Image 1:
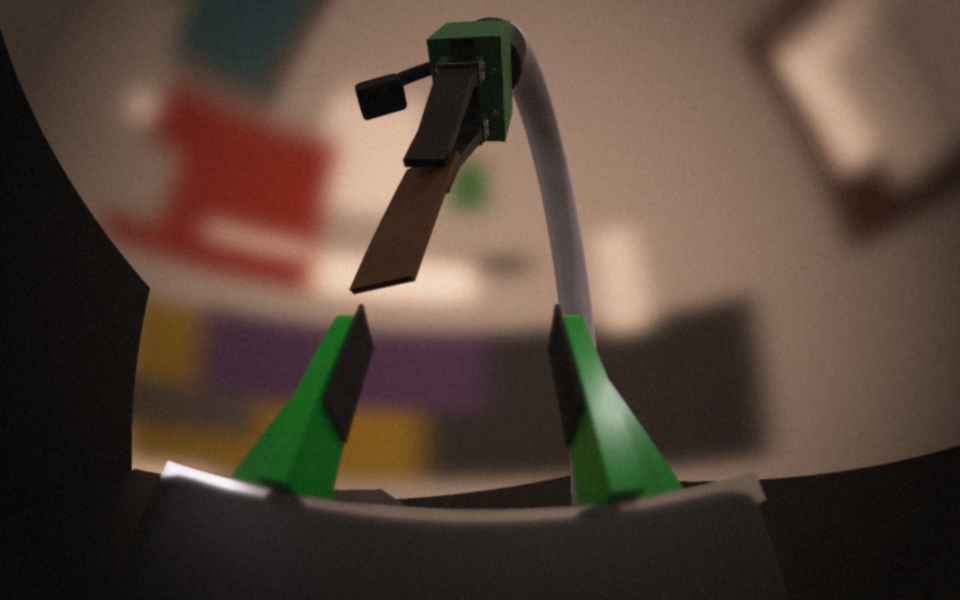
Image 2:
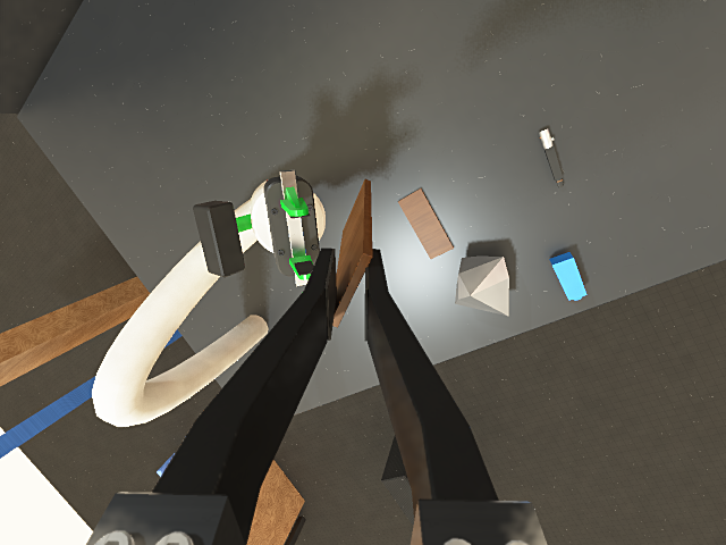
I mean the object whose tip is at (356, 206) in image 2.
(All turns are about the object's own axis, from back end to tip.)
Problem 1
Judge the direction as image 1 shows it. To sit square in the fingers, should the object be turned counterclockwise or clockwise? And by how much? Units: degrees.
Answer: clockwise, 22°

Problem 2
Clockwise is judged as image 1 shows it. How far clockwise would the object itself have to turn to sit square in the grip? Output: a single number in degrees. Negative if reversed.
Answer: 22

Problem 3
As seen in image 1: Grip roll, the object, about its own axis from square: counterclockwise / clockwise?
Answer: counterclockwise

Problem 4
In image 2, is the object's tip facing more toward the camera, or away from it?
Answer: away

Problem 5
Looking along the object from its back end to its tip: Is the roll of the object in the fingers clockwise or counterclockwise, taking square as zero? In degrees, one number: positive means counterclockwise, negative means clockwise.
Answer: -22
